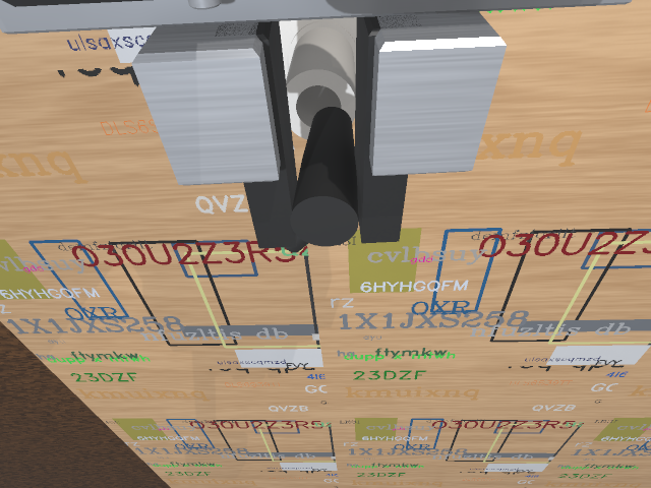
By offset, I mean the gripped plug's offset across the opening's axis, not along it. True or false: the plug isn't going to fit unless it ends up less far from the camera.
False

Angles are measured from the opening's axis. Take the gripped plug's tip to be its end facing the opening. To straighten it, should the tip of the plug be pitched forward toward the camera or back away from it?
The tip should be pitched back away from the camera.

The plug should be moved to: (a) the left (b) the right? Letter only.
a
